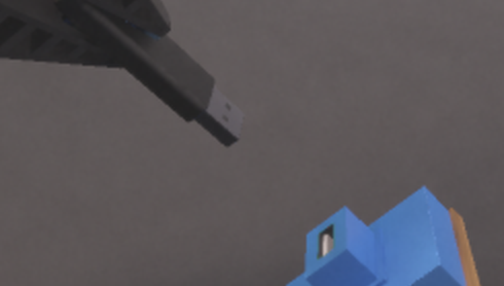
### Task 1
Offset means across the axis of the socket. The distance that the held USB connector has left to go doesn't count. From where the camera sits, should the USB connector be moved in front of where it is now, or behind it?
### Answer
in front
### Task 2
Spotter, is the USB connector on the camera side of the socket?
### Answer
No
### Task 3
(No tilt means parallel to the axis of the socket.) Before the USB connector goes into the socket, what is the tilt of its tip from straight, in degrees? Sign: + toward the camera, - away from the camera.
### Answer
-6°
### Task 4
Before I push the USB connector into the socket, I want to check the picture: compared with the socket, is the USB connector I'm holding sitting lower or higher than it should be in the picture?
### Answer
higher
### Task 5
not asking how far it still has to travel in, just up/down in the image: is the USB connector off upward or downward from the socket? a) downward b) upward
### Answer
b
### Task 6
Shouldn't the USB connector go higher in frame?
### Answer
No
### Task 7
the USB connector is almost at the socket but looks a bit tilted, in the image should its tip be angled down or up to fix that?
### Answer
its tip should be angled down.
